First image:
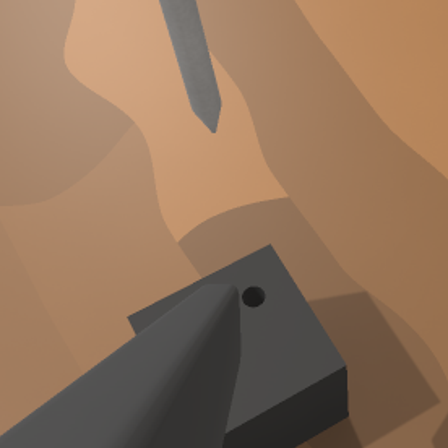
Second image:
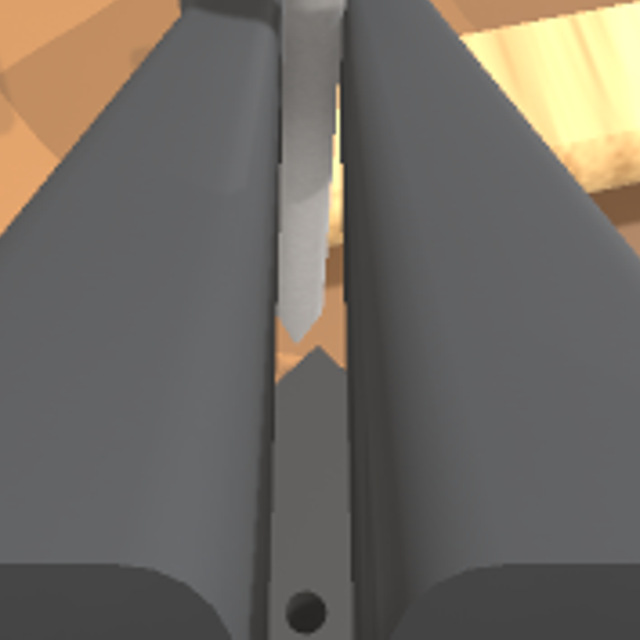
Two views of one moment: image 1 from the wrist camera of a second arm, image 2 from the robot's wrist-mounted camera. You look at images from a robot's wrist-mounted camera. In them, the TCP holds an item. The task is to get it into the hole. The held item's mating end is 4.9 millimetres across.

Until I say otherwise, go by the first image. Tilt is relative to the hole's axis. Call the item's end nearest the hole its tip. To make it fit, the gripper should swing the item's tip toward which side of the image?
Left

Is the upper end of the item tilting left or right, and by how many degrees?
Left, 2 degrees

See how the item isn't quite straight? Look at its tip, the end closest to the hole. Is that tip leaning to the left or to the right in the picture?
Right

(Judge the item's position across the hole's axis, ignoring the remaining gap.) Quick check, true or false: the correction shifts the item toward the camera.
False

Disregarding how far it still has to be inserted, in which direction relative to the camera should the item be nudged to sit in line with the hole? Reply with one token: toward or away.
away

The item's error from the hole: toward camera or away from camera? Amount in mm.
Toward camera, 2.7 mm.
